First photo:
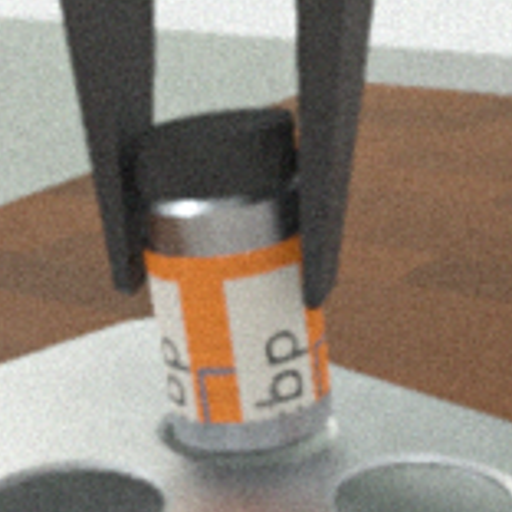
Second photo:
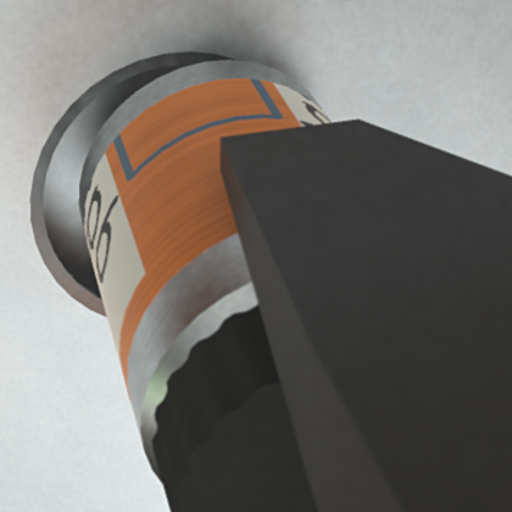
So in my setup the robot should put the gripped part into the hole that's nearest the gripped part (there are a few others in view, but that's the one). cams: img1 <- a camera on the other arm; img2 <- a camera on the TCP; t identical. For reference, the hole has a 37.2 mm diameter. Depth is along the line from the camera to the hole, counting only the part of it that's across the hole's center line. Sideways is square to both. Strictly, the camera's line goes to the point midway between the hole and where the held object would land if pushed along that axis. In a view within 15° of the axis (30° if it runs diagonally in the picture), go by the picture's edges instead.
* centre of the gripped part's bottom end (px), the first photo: (254, 427)
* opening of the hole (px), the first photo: (246, 428)
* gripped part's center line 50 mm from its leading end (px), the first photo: (223, 207)
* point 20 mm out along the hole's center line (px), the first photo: (245, 344)
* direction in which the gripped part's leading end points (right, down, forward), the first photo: [0.15, 0.92, 0.37]
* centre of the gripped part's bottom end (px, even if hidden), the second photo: (202, 178)
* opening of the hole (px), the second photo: (171, 198)
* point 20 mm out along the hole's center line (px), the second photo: (201, 250)
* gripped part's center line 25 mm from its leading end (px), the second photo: (244, 269)
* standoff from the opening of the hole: 0.22 cm
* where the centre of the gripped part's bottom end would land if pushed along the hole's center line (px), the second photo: (198, 173)
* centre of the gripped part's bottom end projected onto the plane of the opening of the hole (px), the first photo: (254, 436)
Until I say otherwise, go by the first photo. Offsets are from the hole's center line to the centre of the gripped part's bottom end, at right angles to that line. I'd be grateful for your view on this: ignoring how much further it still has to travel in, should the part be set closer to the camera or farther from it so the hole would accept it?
farther
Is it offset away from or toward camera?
Toward
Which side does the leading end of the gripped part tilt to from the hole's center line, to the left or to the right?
right
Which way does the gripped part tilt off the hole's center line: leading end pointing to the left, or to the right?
right
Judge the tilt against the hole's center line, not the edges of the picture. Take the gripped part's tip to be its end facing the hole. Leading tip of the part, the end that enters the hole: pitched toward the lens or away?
Toward the lens
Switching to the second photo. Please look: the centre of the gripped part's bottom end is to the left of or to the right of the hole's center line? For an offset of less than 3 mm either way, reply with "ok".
right
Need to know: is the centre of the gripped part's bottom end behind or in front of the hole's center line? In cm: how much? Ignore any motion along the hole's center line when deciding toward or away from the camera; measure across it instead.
in front, 0.09 cm
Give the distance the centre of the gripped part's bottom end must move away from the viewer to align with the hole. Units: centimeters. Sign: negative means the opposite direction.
0.09
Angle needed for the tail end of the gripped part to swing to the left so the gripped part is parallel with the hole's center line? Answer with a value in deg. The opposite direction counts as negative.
-4
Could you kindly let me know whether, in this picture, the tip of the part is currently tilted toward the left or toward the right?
The tip is tilted toward the right.
